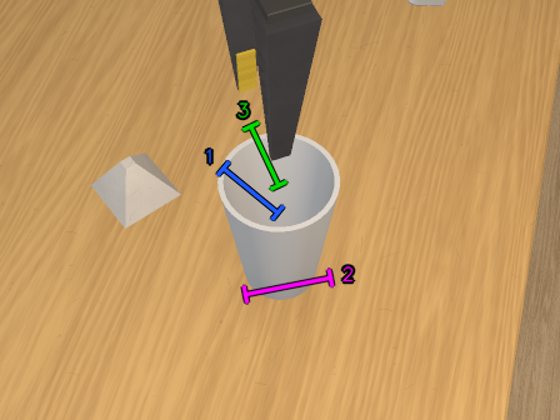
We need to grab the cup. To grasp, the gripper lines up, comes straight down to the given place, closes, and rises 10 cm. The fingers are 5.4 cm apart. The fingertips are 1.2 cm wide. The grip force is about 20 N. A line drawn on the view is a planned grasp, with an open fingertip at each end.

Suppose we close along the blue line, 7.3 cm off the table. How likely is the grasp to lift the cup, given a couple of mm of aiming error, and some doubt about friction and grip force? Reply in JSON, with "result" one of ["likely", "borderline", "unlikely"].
{"result": "likely"}
